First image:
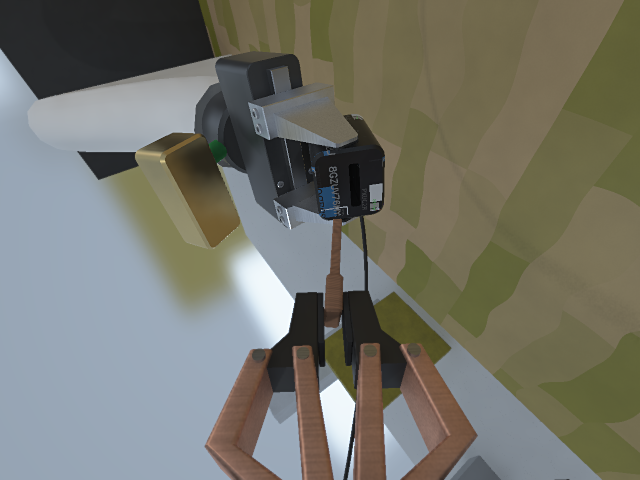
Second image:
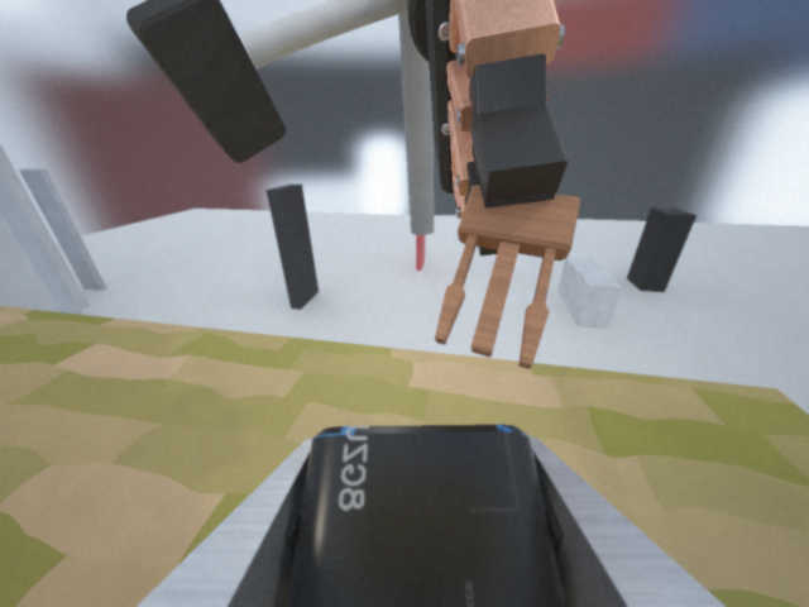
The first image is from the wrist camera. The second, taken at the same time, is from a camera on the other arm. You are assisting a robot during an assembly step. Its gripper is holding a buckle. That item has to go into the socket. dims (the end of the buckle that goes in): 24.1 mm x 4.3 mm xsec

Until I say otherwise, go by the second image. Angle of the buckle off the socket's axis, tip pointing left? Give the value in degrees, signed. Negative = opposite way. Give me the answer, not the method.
+21
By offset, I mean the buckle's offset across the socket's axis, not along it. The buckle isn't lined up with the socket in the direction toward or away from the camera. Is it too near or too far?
Too near
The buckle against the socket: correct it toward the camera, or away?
away
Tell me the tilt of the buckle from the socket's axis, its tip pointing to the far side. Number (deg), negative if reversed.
+10
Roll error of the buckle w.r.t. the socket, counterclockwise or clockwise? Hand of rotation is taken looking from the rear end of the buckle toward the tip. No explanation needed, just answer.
Clockwise
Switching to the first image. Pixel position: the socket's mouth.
(355, 186)
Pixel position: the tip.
(336, 230)
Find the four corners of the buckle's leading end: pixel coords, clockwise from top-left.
(333, 218), (342, 219), (339, 241), (331, 241)
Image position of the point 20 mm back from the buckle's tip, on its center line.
(334, 266)
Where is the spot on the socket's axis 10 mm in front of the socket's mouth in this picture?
(358, 195)
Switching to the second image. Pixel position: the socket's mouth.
(418, 443)
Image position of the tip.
(480, 353)
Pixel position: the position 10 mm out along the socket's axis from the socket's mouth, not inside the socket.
(417, 400)
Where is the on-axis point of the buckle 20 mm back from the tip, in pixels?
(501, 277)
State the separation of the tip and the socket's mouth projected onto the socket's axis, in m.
0.017
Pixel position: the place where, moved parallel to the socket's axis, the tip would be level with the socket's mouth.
(492, 431)
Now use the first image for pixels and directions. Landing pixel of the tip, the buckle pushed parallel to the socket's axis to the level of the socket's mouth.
(332, 212)
